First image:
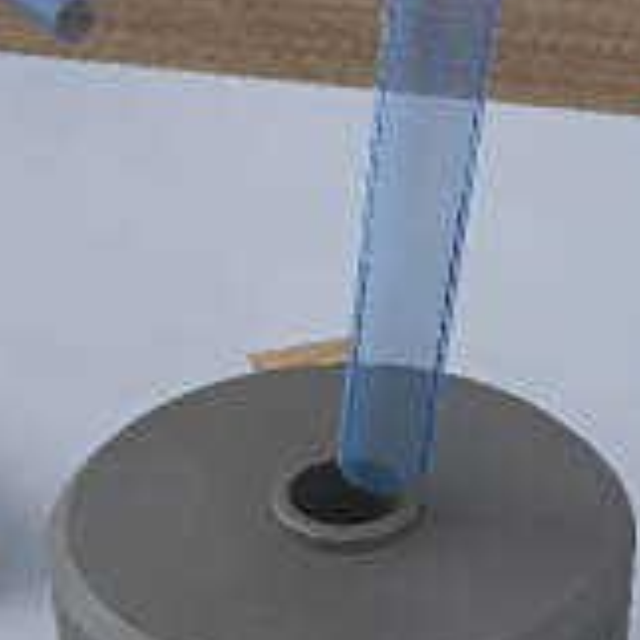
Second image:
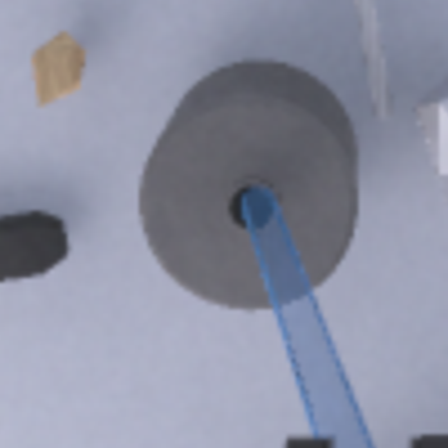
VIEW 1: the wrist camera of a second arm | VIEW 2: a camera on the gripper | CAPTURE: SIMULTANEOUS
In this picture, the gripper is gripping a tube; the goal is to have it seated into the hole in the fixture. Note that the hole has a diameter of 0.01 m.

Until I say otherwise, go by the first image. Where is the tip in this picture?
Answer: x=383, y=461
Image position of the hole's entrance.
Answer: x=347, y=491
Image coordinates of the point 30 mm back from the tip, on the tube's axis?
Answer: x=422, y=158
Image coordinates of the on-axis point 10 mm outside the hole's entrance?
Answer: x=344, y=387
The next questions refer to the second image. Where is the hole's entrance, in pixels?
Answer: x=251, y=208
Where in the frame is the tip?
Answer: x=258, y=202
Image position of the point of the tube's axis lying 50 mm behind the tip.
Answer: x=295, y=307
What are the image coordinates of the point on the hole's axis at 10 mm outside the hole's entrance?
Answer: x=246, y=225
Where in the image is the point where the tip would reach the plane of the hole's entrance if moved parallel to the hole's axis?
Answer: x=259, y=197
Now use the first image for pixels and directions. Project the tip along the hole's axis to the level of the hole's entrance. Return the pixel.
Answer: x=384, y=493
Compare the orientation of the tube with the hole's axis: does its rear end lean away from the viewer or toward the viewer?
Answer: Toward
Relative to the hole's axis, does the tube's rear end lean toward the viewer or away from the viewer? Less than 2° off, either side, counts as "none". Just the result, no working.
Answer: Toward
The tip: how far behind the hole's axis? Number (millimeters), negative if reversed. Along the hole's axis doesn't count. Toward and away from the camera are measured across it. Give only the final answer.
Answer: -0.4
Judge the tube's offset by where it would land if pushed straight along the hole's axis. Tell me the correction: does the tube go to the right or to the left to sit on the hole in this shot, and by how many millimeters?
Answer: To the left, 3.1 millimeters
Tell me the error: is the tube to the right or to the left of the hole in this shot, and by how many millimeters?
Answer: To the right, 3.1 millimeters
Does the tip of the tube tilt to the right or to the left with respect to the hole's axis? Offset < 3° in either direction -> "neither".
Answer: Left
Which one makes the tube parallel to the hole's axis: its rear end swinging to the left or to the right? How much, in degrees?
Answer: Left, 6°
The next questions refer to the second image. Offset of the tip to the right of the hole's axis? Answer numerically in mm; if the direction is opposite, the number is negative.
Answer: 1.2
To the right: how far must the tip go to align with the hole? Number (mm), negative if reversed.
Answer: -1.2
